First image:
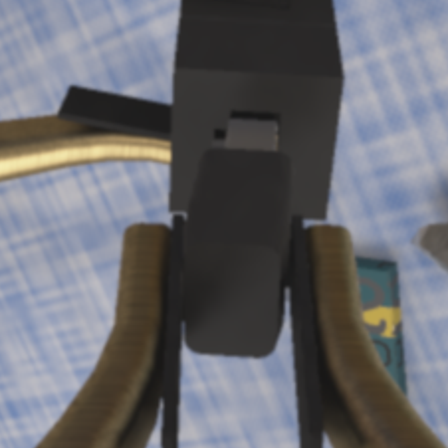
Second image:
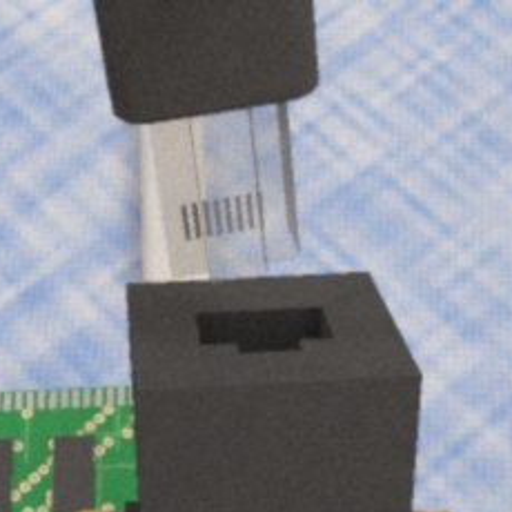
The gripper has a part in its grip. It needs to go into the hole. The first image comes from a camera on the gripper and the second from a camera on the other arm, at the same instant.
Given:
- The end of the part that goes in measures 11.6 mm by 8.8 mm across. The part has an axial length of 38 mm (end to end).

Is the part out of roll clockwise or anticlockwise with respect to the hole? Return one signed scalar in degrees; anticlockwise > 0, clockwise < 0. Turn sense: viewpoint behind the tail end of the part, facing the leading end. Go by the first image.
+2
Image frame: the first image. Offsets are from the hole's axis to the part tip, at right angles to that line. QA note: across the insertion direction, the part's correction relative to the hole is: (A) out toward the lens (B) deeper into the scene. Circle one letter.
B
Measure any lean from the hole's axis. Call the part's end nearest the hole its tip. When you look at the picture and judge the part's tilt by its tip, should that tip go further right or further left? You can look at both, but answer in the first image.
The tip should go further left.
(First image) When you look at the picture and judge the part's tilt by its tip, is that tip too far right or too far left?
The tip is too far right.
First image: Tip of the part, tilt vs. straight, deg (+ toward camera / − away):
-7°
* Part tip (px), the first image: (252, 157)
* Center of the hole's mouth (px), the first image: (253, 147)
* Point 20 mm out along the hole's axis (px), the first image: (253, 226)
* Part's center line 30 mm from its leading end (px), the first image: (236, 265)
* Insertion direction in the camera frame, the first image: [0.01, -0.57, 0.82]
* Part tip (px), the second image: (231, 253)
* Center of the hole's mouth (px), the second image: (263, 325)
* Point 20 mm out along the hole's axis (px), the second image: (263, 109)
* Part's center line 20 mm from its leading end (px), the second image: (204, 28)
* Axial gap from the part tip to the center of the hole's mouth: 7.3 mm
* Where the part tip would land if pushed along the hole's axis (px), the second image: (232, 328)
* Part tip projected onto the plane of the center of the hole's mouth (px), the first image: (252, 130)
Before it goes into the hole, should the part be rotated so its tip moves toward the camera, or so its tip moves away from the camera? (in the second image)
It should be rotated so its tip moves toward the camera.
